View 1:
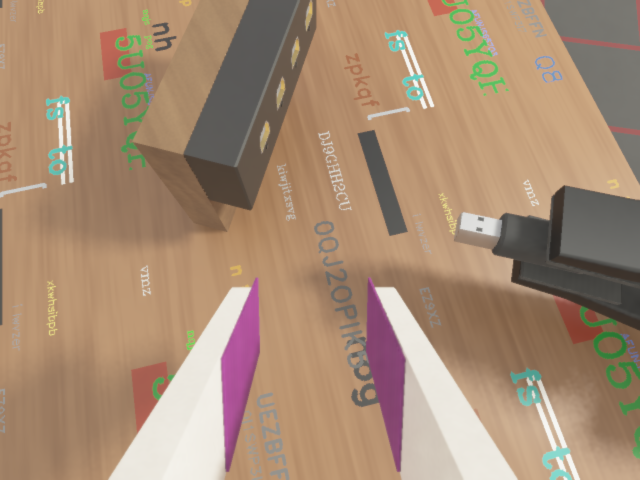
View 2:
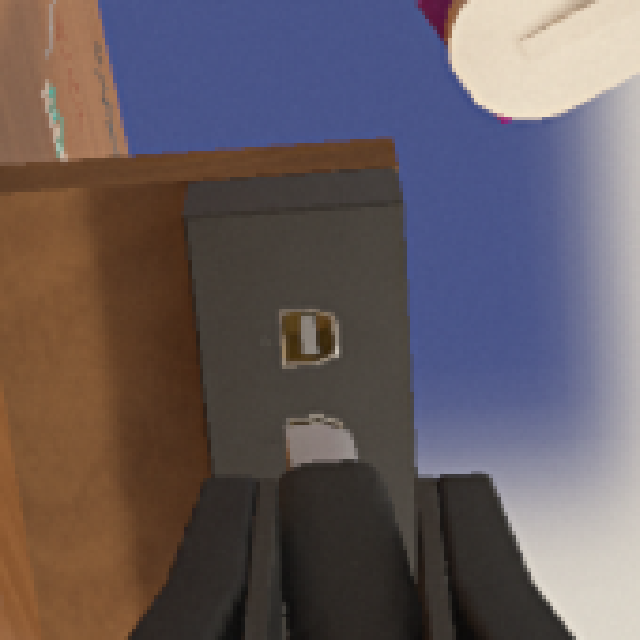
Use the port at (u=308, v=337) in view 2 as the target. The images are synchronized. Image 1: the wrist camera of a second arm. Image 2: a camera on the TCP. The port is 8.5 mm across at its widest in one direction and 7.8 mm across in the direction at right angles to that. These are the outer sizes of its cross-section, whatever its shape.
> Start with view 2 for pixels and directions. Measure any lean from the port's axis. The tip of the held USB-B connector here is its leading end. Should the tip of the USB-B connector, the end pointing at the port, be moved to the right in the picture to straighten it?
Yes

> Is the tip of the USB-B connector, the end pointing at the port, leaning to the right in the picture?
No

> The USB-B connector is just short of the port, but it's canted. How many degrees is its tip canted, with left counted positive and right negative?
+5°

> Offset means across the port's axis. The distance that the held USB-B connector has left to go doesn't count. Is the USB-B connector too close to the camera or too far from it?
Too close

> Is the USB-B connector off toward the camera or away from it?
toward

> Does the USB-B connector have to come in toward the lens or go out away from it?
out
